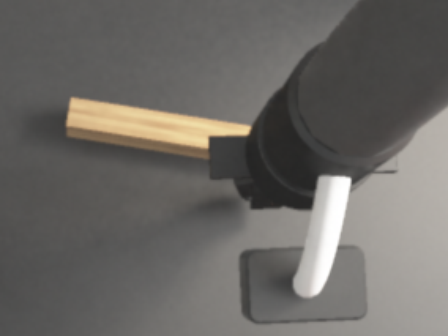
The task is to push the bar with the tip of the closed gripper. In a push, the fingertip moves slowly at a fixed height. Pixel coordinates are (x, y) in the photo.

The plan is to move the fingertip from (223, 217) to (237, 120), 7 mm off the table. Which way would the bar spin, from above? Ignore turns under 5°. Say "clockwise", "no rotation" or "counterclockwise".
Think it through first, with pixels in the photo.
In the photo, it goes mostly up.
The center of mass is at (169, 133).
The push's line passes right of the center of mass.
Pushing up, right of the center of mass, turns it counterclockwise.
Answer: counterclockwise
